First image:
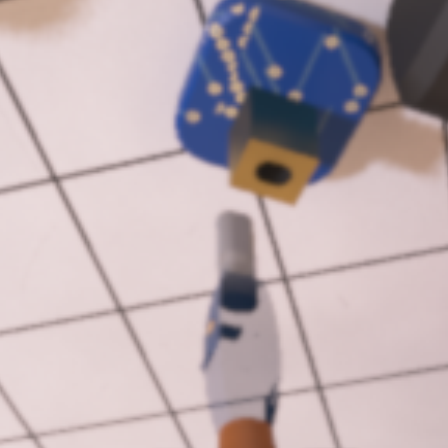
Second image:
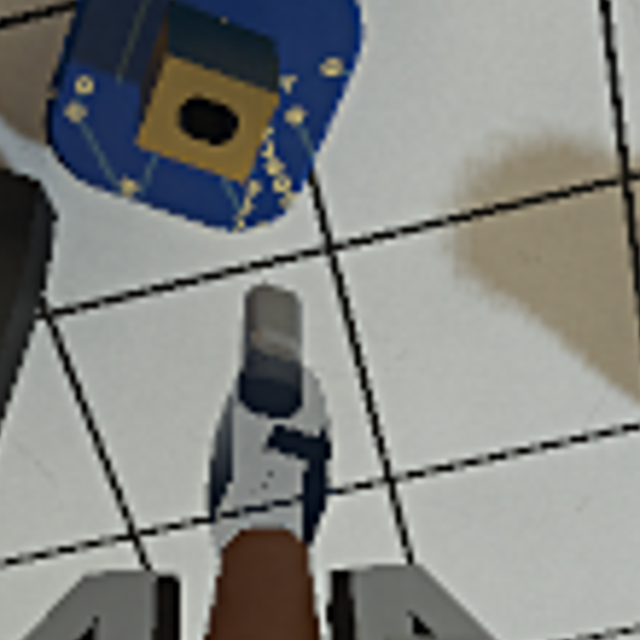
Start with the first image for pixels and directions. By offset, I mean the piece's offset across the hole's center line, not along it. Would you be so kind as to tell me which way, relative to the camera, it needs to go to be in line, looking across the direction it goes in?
Away from the camera
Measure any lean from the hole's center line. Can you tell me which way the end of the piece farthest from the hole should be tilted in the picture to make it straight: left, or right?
Left
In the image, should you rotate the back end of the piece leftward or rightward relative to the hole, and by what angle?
Leftward, 2°
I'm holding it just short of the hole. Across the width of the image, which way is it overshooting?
To the left.
